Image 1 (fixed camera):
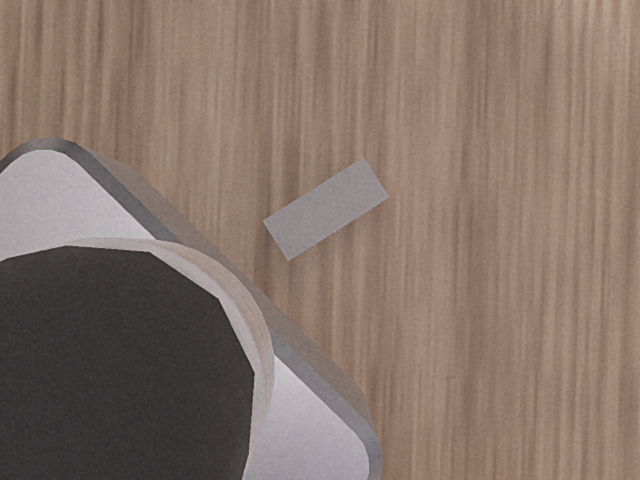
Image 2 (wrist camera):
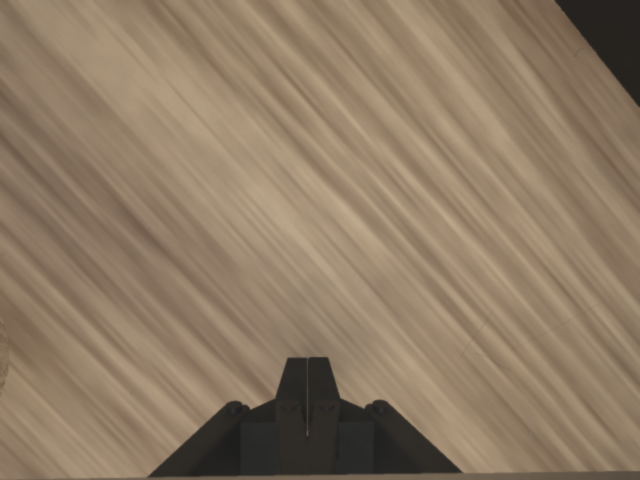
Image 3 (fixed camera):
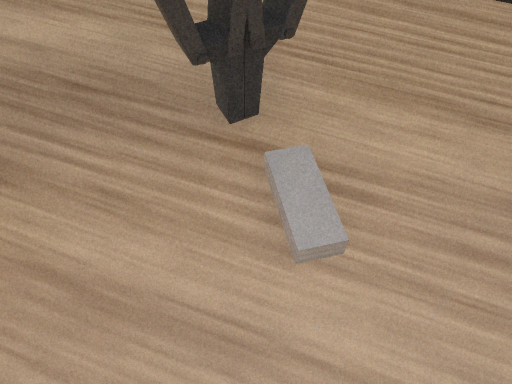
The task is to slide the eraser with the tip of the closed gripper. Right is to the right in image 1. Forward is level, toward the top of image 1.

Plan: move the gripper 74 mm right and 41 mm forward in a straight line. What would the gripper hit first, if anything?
The eraser
